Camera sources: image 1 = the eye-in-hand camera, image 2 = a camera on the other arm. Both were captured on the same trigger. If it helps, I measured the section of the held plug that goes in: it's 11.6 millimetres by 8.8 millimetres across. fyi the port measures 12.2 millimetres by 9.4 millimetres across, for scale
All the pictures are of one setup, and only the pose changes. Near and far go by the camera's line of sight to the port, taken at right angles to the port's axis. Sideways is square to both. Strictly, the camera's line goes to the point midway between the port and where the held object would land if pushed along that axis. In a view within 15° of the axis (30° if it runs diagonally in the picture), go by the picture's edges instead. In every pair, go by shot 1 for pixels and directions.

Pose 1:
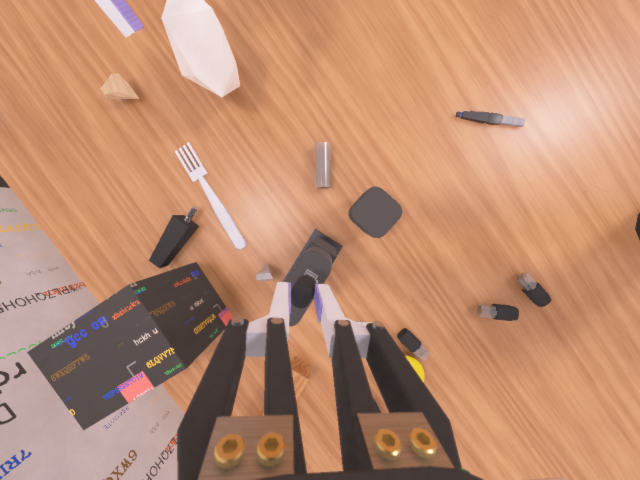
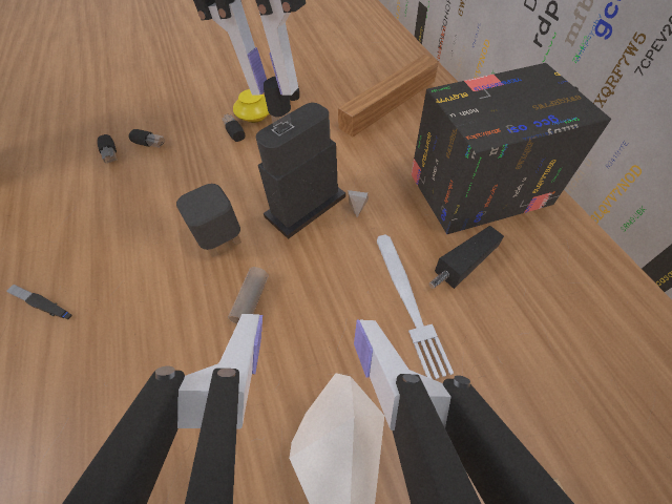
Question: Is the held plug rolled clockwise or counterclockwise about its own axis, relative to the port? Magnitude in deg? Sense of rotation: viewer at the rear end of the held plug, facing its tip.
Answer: 2° counterclockwise

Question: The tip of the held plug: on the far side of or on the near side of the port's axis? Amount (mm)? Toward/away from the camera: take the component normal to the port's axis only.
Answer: 0 mm
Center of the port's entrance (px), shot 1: (307, 280)
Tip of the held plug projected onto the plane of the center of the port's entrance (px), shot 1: (307, 280)
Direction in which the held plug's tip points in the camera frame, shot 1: [0.05, -0.10, 0.99]

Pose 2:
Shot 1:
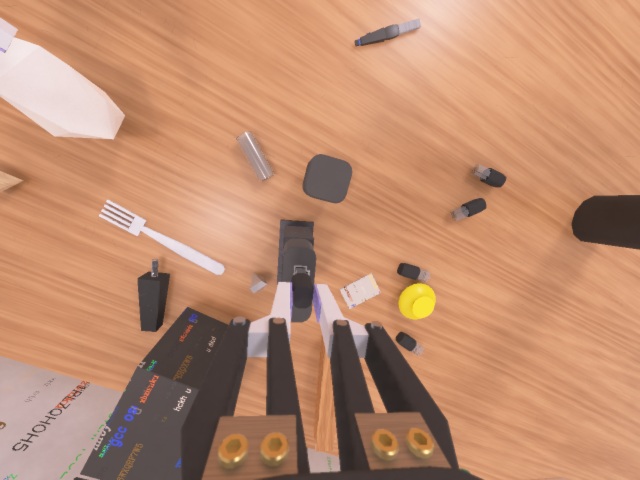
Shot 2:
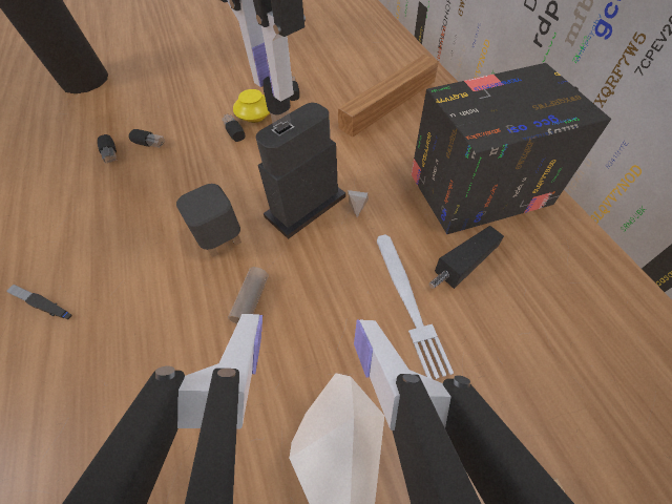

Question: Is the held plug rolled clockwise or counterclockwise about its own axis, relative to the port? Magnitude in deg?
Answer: 0°

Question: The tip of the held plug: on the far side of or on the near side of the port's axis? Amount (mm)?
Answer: 0 mm
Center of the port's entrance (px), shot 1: (300, 275)
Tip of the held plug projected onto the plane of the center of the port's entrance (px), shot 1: (299, 274)
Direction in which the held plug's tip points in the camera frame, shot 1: [-0.12, -0.22, 0.97]

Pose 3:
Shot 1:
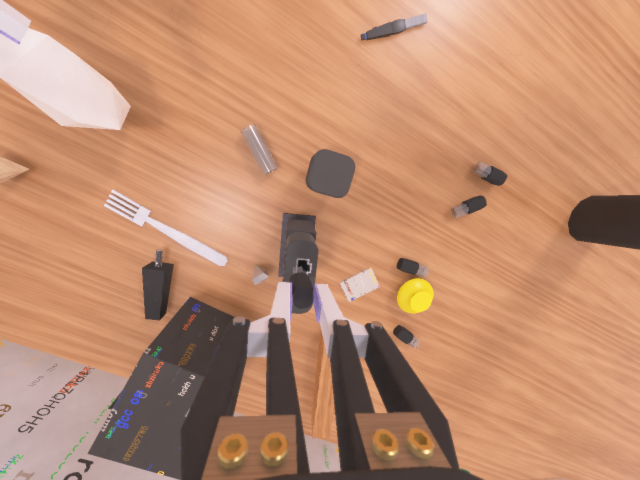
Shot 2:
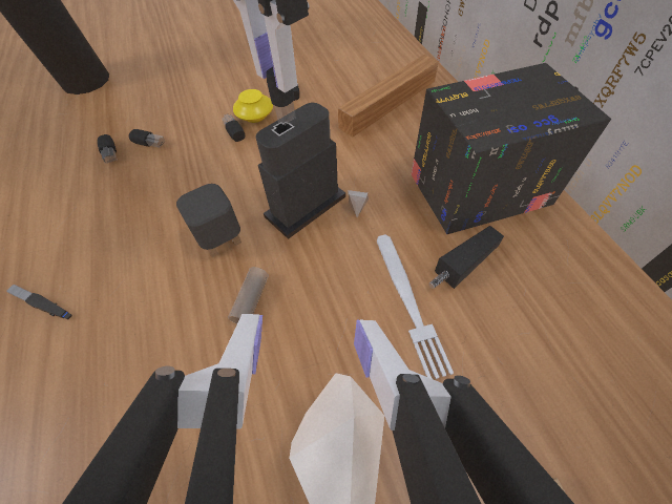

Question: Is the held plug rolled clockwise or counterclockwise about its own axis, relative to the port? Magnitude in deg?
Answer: 8° counterclockwise

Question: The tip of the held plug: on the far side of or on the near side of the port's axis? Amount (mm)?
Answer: 2 mm to the far side
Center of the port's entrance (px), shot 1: (302, 267)
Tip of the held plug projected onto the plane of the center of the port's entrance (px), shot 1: (297, 270)
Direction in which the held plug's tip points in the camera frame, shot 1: [-0.17, -0.25, 0.95]

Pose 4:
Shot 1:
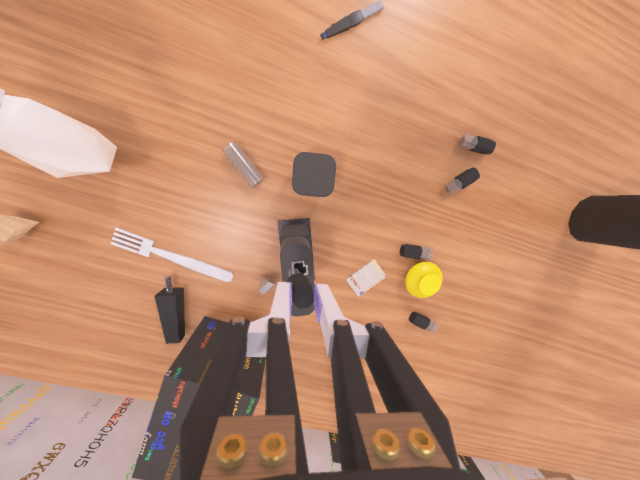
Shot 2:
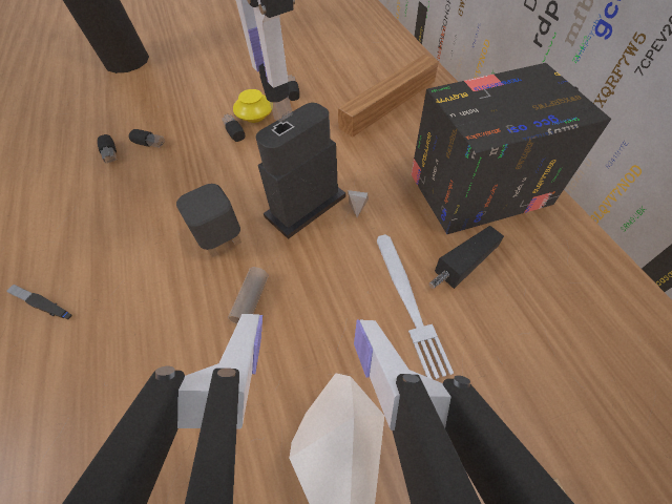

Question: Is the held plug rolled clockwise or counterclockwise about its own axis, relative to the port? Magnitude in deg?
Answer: 2° counterclockwise

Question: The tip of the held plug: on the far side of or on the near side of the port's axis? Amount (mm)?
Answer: 0 mm
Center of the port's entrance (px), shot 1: (298, 270)
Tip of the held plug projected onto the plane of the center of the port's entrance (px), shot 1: (293, 271)
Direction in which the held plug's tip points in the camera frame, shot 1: [-0.26, -0.20, 0.94]

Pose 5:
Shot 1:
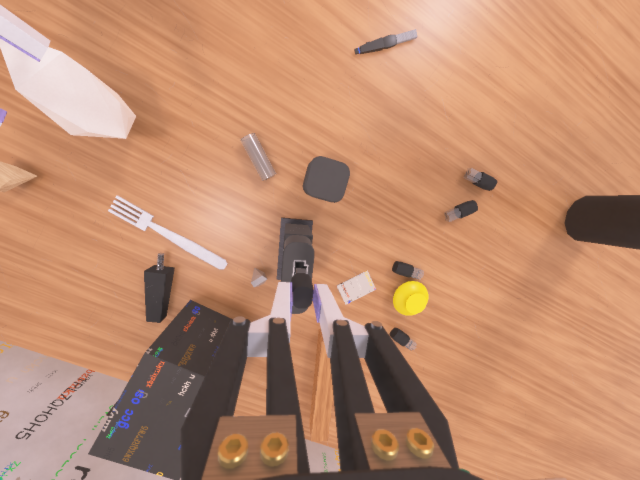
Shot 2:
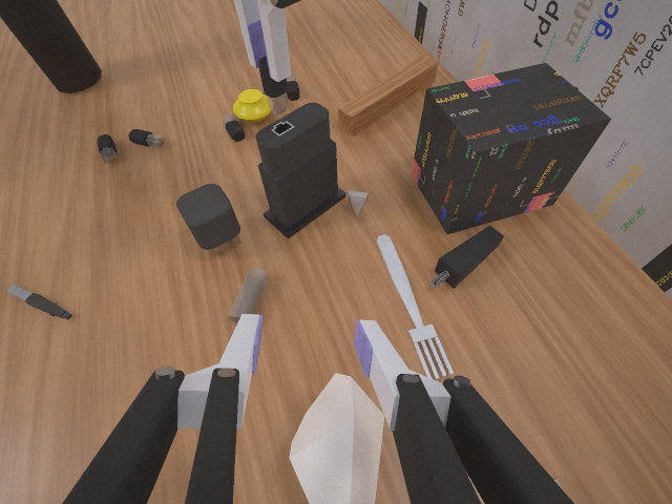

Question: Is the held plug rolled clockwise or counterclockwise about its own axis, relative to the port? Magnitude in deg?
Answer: 0°

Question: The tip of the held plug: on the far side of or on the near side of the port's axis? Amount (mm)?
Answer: 0 mm
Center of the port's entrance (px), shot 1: (299, 268)
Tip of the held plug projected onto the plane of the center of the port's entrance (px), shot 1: (299, 268)
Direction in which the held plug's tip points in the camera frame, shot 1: [-0.12, -0.21, 0.97]

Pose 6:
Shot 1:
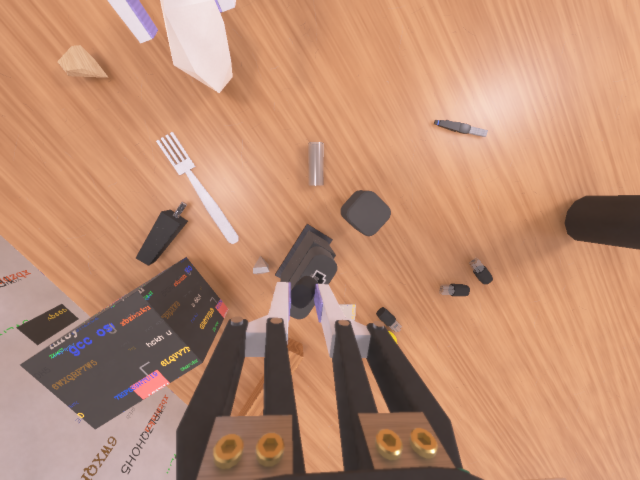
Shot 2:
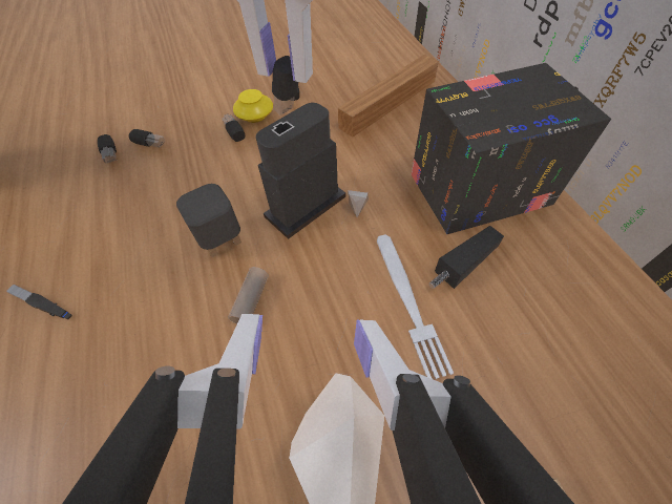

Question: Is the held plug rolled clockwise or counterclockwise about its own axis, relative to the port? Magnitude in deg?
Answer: 2° counterclockwise

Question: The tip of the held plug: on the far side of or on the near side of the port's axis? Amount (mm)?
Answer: 8 mm to the near side
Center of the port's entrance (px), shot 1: (316, 279)
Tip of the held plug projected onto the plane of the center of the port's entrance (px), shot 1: (308, 272)
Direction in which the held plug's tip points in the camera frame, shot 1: [0.14, -0.05, 0.99]
